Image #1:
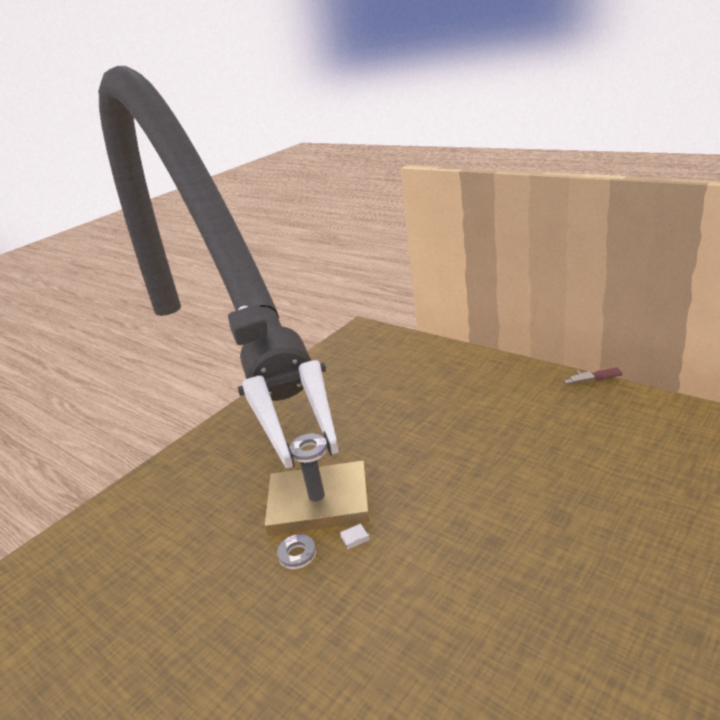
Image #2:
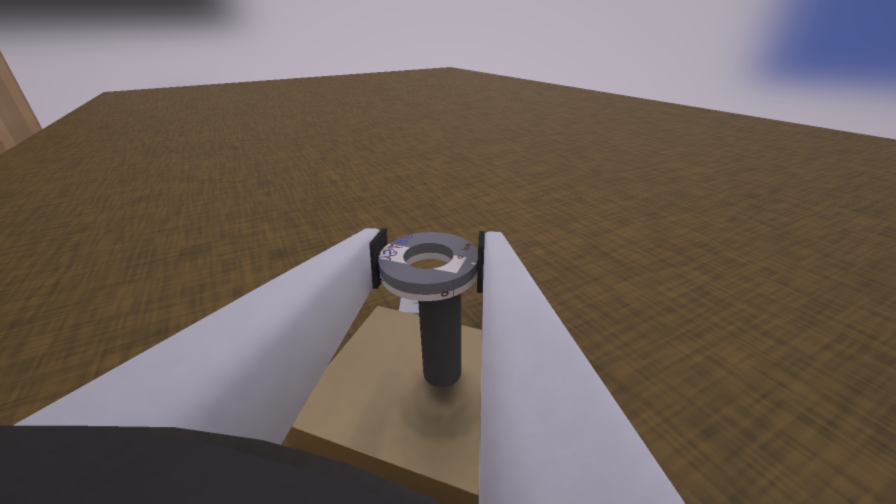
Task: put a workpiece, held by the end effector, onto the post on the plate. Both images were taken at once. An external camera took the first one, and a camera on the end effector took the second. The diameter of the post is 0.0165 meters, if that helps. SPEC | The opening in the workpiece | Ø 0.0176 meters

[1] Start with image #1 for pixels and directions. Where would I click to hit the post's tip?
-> (308, 461)

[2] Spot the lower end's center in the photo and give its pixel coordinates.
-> (309, 450)

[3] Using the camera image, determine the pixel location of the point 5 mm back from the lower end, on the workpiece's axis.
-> (308, 446)

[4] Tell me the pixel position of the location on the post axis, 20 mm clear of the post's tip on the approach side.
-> (304, 444)

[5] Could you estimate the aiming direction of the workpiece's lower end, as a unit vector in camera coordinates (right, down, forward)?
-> [0.14, 0.85, 0.50]

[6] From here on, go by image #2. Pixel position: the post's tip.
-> (439, 289)

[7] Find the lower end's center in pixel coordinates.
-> (429, 271)

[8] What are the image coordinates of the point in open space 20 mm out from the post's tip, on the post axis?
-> (437, 242)

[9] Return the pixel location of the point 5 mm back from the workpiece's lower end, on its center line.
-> (428, 259)

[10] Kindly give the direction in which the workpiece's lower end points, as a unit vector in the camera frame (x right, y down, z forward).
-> [0.02, 0.86, 0.51]

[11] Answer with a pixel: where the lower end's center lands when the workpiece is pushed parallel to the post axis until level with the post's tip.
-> (430, 293)

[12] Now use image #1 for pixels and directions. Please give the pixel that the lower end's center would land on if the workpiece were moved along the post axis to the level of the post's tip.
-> (311, 458)

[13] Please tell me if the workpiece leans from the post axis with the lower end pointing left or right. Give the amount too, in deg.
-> 0 degrees

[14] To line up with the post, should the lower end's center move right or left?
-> Left

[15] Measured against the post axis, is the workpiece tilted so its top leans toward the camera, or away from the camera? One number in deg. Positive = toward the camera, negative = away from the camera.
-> 0

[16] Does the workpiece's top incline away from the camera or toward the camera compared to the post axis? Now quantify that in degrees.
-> 0 degrees

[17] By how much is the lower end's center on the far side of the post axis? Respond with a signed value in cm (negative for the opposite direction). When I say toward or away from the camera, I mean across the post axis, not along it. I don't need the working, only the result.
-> 0.31

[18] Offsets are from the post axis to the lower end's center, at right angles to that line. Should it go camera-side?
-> Yes.
